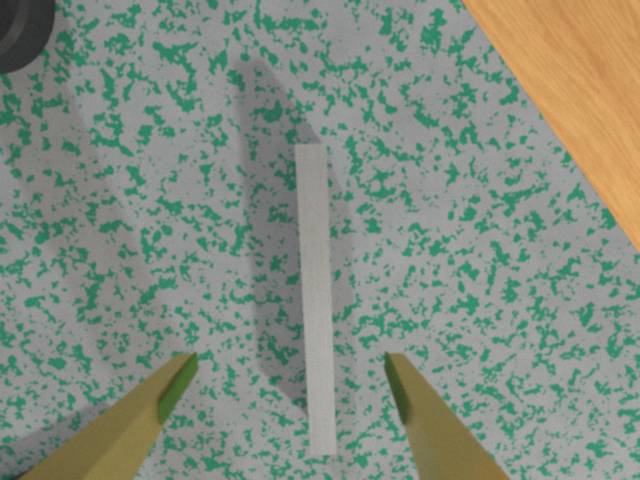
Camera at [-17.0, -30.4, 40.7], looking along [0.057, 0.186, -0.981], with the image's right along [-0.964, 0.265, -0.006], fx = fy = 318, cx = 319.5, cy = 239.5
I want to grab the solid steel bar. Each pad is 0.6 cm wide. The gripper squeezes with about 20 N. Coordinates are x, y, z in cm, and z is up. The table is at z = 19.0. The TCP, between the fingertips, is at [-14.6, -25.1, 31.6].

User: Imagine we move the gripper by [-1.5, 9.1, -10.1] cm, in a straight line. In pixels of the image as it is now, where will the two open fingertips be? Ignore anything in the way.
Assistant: [321, 388] and [408, 388]

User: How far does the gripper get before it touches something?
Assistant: About 13.0 cm

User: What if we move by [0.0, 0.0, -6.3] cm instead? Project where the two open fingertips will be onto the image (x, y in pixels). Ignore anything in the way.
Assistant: [245, 290] and [360, 290]

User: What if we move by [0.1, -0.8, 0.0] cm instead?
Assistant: [186, 337] and [375, 337]
